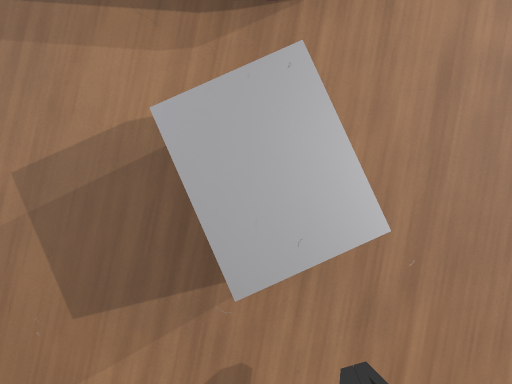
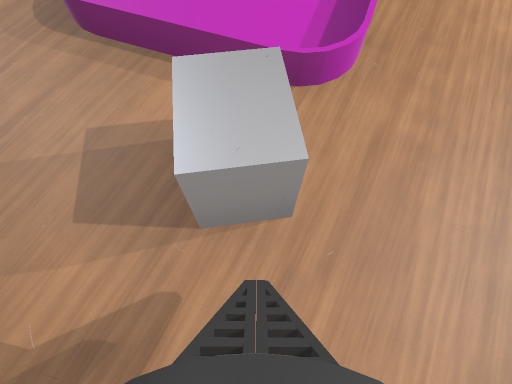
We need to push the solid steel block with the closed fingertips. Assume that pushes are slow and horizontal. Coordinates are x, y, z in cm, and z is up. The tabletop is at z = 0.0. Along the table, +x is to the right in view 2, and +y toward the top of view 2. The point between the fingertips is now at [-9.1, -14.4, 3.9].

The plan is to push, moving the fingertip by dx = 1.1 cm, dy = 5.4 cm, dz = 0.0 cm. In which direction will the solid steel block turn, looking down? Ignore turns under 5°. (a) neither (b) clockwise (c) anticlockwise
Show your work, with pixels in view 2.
The push goes from [256, 285] to [278, 172].
In view 2, it goes mostly up.
The center of mass is at [237, 144]. Projected to the push's height, it's at [236, 136].
The push's line passes right of the center of mass.
Pushing up, right of the center of mass, turns it counterclockwise.
Answer: c
